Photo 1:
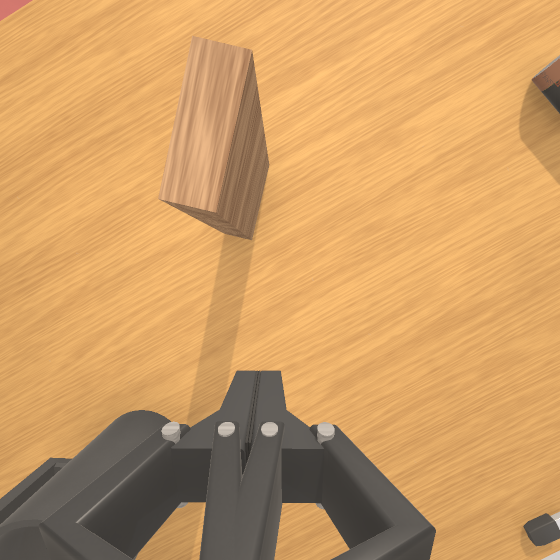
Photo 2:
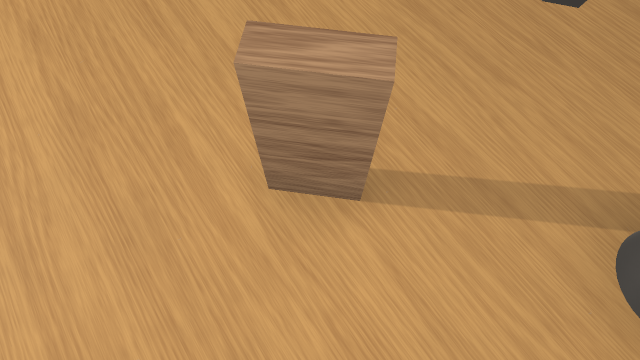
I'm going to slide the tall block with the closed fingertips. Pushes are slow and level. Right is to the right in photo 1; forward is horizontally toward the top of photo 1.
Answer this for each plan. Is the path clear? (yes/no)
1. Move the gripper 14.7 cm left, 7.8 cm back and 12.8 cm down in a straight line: no
